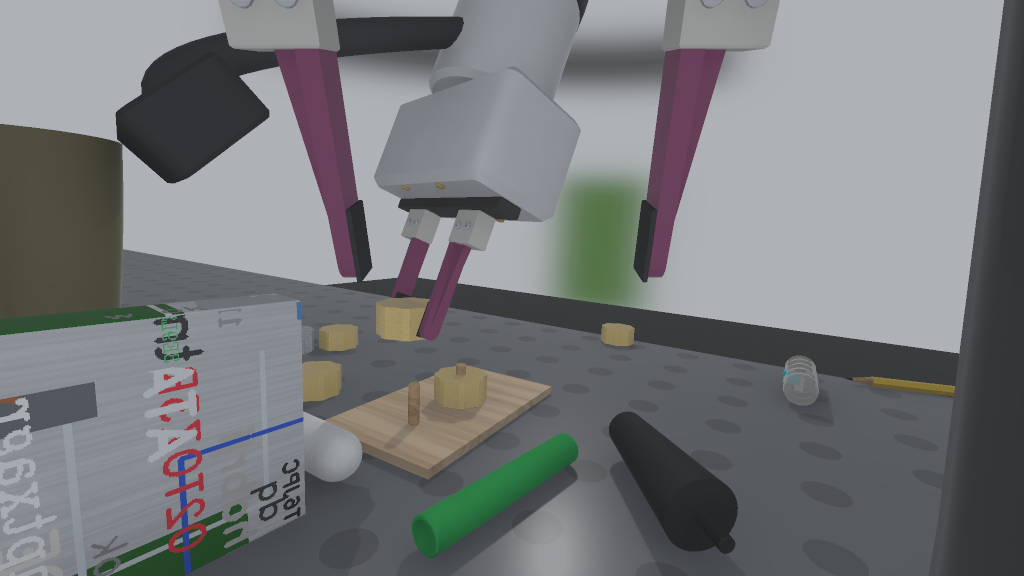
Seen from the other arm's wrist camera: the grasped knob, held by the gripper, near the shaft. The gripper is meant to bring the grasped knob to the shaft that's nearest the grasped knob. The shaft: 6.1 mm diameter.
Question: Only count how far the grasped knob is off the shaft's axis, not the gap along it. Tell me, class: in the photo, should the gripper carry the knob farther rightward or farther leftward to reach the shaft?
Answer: It should carry it farther rightward.
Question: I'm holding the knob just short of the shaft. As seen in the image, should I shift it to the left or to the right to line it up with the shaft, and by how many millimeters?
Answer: To the right, 3 mm
